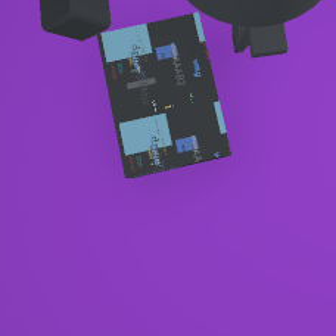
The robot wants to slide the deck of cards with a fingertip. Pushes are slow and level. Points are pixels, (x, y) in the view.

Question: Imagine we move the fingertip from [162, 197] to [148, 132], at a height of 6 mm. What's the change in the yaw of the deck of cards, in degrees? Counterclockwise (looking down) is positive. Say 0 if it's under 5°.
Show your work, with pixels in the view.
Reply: In the view, it goes mostly up.
The center of mass is at [164, 96].
The push's line passes left of the center of mass.
Pushing up, left of the center of mass, turns it clockwise.
Answer: -13
